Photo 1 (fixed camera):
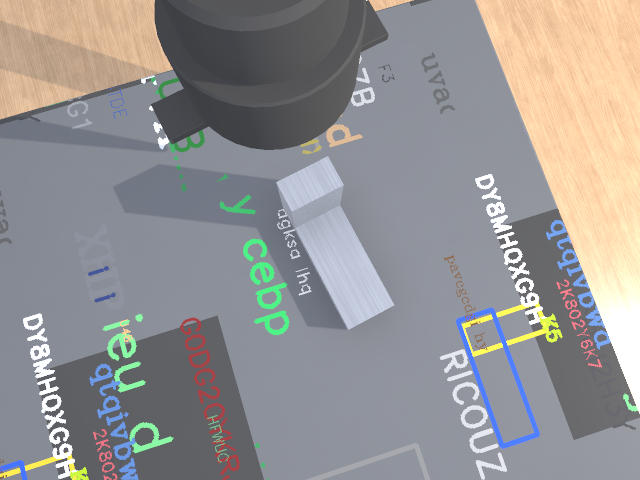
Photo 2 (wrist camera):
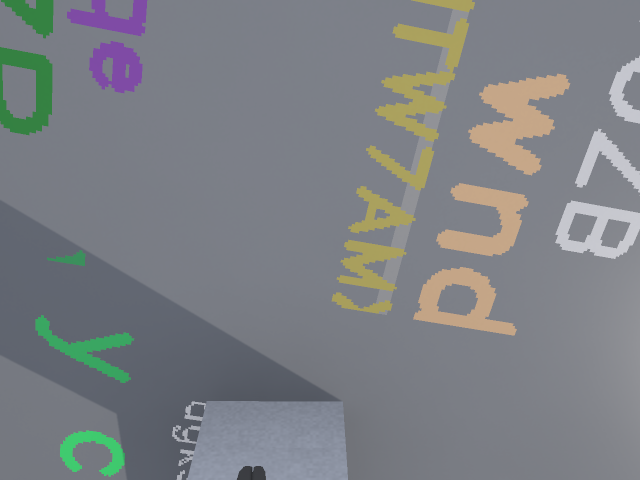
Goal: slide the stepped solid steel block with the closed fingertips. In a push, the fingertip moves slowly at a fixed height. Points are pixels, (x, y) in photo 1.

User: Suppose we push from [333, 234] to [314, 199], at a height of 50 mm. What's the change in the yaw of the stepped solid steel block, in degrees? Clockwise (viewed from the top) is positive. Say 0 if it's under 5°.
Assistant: 0
